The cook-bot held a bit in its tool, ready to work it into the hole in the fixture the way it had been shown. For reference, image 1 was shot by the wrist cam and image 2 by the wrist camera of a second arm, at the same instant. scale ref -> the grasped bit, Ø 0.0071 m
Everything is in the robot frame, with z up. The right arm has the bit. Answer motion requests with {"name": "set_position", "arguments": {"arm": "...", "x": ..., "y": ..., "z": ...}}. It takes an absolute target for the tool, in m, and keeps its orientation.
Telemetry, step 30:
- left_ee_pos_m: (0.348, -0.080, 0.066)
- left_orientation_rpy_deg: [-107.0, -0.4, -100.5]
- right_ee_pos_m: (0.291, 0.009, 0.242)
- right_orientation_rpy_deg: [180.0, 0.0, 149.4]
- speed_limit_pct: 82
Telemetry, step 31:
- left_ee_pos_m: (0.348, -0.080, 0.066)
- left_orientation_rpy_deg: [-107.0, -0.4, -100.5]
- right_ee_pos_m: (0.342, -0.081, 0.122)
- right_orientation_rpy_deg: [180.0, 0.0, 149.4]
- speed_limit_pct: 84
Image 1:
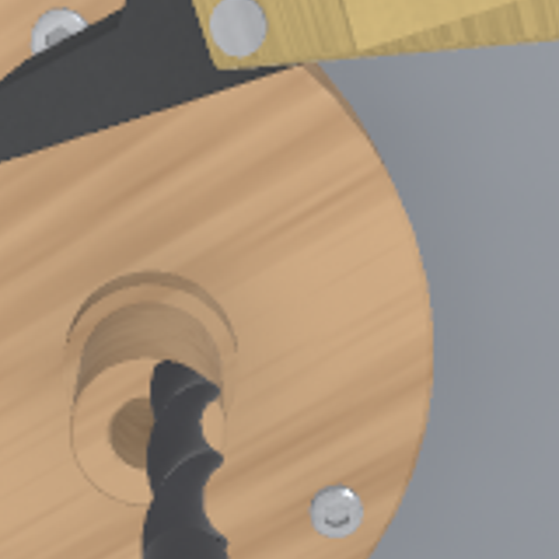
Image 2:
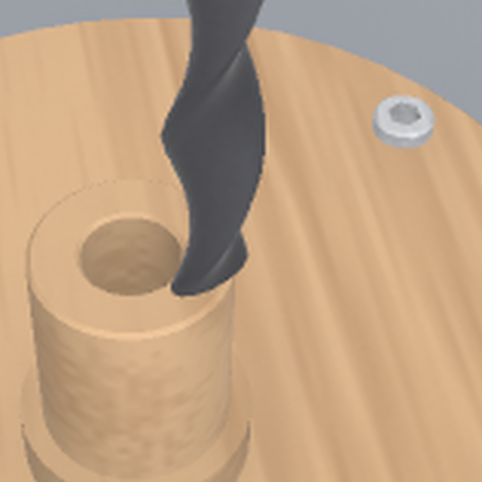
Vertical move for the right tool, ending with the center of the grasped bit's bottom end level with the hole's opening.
{"name": "set_position", "arguments": {"arm": "right", "x": 0.342, "y": -0.081, "z": 0.116}}
